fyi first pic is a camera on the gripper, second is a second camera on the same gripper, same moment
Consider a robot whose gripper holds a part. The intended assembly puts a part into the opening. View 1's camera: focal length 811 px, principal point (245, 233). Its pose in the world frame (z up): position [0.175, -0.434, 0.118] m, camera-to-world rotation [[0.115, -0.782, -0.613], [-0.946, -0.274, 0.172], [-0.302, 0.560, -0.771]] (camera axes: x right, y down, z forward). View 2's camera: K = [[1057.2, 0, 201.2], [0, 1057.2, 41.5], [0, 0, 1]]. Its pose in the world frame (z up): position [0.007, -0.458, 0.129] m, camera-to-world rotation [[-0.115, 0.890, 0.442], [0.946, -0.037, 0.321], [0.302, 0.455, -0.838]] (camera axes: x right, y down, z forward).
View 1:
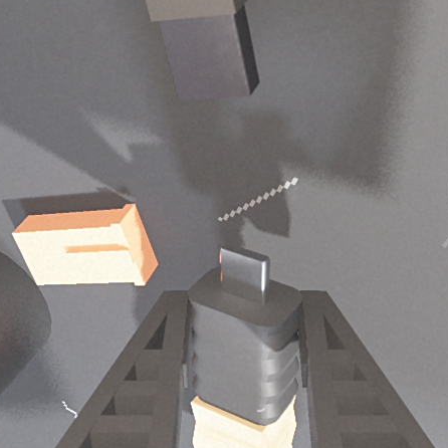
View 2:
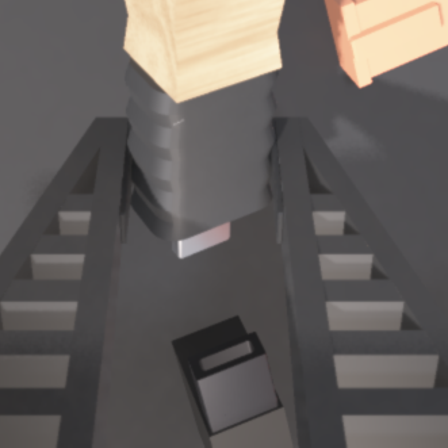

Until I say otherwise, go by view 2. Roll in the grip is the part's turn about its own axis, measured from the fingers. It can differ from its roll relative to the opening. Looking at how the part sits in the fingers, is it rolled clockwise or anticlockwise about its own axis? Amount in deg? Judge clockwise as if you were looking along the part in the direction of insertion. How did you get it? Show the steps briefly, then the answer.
Across its leading end, its midline runs from (176, 254) to (226, 234)
Square in the fingers, that would run from (172, 244) to (230, 244)
So it's rolled about 30° anticlockwise
=> anticlockwise, 30°
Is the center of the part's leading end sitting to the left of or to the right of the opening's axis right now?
right
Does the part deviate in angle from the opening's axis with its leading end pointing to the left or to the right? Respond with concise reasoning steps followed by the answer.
Leading end at (201, 244)
30 mm back along its center line: (201, 58)
If it were straight, that would be at (153, 61)
The difference has a component of 47.4 px to the right
At about 8.34 px/mm, that's 47.4 / 8.34 = 5.7 mm
Its back end leans asin(5.7 / 30) = 11° that way, so its leading end points to the left
=> left
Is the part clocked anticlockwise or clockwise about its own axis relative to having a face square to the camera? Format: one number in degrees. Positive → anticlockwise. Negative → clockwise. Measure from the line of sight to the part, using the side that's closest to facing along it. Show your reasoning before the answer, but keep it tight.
Across its leading end, its midline runs from (176, 254) to (226, 234)
Square to the camera, that would run from (172, 244) to (230, 244)
So it's rolled about 30° anticlockwise
=> 30
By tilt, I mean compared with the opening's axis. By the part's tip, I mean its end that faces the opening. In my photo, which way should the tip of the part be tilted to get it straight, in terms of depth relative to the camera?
Toward the camera
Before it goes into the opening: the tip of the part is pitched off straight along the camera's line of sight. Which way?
Away from the lens
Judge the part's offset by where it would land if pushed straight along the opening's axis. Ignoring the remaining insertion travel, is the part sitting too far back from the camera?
No.
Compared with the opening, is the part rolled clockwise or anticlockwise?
anticlockwise
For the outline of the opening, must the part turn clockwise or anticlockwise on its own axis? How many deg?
clockwise, 12°
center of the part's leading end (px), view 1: (245, 252)
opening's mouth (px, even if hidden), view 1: (218, 90)
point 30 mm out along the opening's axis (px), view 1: (257, 260)
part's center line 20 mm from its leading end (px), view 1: (245, 350)
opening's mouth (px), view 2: (226, 355)
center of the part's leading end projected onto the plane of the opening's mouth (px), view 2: (235, 372)
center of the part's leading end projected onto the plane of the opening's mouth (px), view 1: (209, 101)
